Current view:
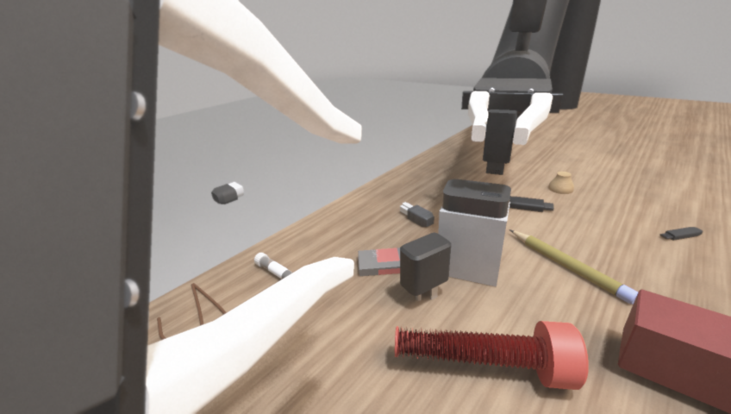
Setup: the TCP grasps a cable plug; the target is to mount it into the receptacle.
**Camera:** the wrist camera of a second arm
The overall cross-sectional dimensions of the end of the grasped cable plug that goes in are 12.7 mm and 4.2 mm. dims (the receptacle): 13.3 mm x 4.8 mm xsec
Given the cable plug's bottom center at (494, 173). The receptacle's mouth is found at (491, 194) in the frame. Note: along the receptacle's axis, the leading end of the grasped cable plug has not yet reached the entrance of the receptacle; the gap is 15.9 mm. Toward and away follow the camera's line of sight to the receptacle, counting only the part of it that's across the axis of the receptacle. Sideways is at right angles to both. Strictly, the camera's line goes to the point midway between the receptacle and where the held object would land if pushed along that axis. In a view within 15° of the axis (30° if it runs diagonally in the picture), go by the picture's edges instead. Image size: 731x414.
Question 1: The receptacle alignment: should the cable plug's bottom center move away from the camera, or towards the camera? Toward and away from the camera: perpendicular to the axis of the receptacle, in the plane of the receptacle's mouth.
Towards
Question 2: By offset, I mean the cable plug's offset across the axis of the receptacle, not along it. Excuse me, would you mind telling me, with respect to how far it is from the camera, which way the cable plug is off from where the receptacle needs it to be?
Too far from the camera
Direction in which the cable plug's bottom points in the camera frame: [0.05, 0.88, 0.48]
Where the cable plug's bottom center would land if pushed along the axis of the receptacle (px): (492, 192)
